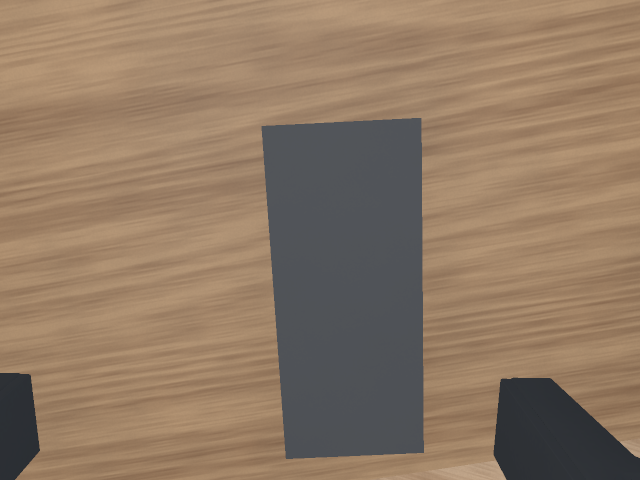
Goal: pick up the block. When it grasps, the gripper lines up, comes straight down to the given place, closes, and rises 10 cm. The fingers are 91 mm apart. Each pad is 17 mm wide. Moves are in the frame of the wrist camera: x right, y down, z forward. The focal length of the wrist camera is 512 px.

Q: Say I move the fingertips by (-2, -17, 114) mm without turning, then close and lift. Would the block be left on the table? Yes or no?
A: Yes

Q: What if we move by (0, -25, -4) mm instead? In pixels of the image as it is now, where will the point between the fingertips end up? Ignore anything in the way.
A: (262, 291)

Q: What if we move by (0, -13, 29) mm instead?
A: (276, 325)

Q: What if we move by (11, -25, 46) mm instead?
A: (321, 271)

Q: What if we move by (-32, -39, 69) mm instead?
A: (193, 226)

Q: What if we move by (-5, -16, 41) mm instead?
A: (265, 308)

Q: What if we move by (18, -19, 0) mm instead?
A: (358, 317)

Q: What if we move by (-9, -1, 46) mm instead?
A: (252, 356)
